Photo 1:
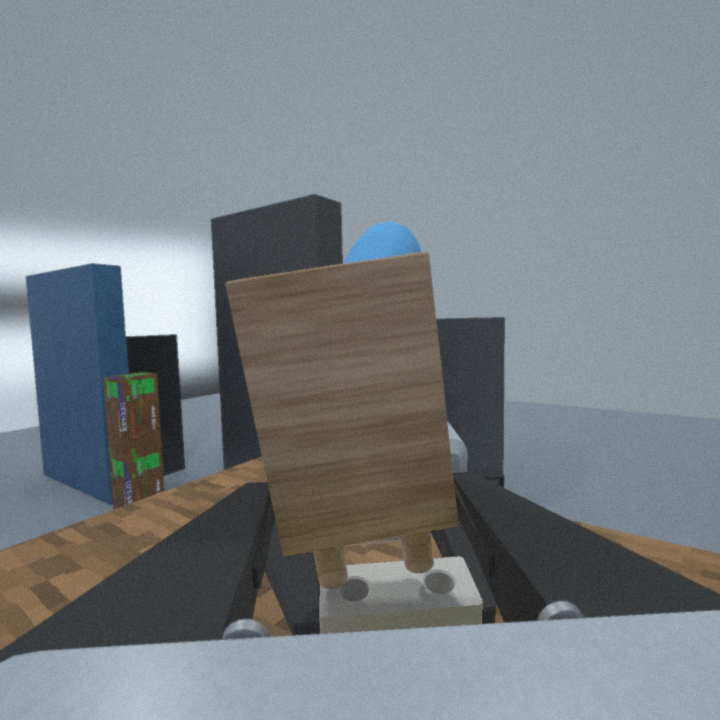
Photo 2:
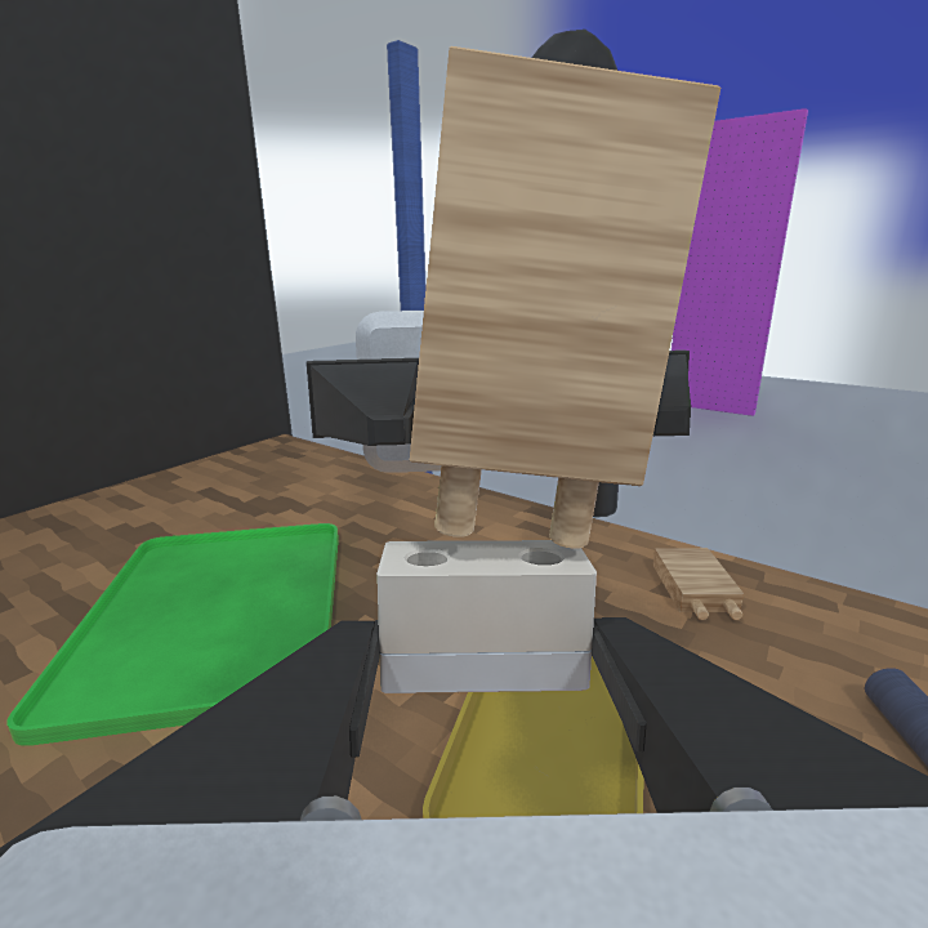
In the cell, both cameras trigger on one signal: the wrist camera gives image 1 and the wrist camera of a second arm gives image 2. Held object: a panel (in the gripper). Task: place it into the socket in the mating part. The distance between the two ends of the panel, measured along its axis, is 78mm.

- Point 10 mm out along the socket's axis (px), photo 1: x=396, y=551
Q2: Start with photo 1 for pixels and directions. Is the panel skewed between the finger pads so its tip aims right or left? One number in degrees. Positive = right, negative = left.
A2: 8
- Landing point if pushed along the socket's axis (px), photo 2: x=510, y=556
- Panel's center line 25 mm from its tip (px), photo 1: x=362, y=484
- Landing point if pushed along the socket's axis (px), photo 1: x=377, y=586
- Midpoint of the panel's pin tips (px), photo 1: x=376, y=572
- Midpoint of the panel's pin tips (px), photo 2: x=511, y=536
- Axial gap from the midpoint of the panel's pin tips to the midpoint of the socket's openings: 0.0041 m
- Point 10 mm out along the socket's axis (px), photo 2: x=485, y=507
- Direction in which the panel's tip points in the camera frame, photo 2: [-0.12, 0.97, 0.23]
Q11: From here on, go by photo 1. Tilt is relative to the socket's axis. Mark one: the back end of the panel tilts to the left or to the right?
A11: left
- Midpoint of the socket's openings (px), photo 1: x=396, y=584
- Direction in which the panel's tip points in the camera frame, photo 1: [0.15, 0.96, 0.22]
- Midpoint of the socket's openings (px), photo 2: x=484, y=556
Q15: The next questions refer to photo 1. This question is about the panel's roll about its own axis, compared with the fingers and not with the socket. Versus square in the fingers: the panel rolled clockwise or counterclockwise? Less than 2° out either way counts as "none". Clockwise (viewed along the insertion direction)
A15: none
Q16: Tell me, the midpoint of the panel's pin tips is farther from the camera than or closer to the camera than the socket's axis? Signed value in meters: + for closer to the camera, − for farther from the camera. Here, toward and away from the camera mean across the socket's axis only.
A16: 0.0005
